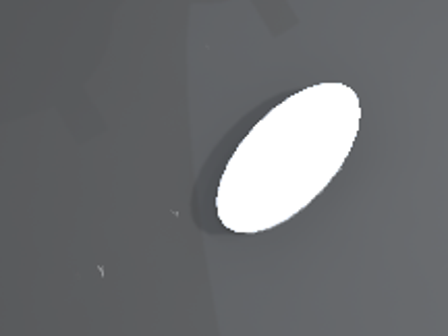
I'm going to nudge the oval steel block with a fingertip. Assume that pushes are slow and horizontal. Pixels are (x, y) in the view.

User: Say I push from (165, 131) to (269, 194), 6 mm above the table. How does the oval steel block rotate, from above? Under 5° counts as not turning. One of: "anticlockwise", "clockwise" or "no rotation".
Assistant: anticlockwise
